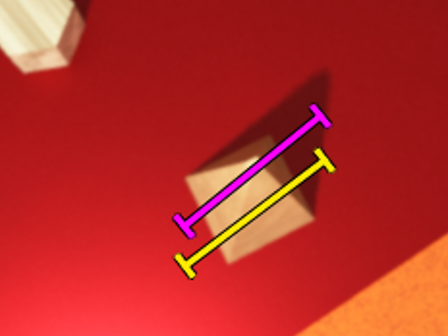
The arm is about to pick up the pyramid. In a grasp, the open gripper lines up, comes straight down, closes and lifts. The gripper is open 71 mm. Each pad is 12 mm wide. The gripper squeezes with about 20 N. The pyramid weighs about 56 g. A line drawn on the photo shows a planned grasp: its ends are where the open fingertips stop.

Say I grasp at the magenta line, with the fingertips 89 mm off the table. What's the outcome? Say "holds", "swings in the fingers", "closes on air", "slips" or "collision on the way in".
holds
